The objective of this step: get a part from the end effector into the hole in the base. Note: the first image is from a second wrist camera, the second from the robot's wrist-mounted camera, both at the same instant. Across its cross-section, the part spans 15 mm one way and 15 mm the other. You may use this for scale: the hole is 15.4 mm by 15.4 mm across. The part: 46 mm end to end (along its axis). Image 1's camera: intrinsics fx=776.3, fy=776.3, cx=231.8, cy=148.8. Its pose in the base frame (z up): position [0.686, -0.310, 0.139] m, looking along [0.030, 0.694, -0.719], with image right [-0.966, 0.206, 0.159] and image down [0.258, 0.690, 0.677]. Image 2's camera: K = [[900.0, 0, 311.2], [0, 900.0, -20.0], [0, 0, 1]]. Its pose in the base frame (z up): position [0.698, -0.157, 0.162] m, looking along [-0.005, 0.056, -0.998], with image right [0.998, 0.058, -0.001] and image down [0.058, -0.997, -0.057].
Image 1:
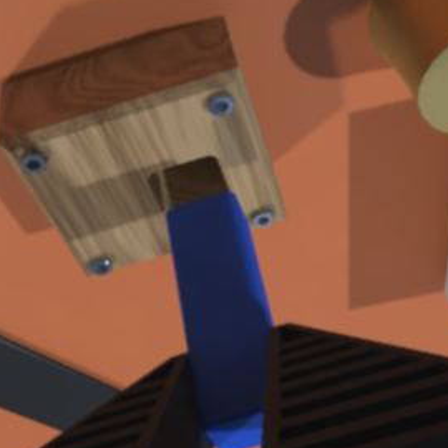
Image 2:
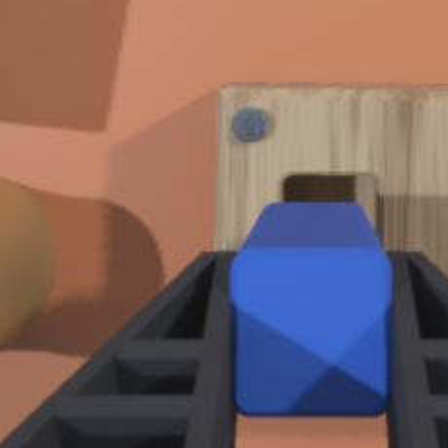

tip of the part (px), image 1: [207, 218]
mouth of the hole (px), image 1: [191, 188]
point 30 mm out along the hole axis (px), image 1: [210, 299]
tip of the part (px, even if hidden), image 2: [313, 256]
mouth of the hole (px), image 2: [330, 225]
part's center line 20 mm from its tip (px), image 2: [312, 282]
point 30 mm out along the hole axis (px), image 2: [334, 278]
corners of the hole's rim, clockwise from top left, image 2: [281, 175], [380, 176], [379, 276], [280, 275]
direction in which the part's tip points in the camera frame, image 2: [0.01, 0.15, 0.99]
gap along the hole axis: 11.4 mm
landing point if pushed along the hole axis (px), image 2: [313, 237]
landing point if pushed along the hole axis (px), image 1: [200, 179]
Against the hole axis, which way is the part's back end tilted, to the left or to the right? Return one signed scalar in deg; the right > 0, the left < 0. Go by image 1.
1
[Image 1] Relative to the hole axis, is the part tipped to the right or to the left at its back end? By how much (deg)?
1 degree right
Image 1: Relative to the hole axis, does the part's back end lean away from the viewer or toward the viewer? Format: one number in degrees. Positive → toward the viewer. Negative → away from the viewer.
-5
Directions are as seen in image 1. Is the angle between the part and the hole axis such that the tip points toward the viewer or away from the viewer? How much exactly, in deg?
5 degrees toward
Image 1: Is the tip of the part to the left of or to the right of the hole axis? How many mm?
2.3 mm right
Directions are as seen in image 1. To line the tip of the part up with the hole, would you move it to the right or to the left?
left
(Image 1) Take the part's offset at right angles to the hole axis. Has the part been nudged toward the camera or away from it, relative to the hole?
Toward it
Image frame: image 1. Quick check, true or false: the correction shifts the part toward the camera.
False
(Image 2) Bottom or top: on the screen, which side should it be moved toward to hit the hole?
top
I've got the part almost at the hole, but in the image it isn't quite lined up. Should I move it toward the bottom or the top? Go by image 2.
top
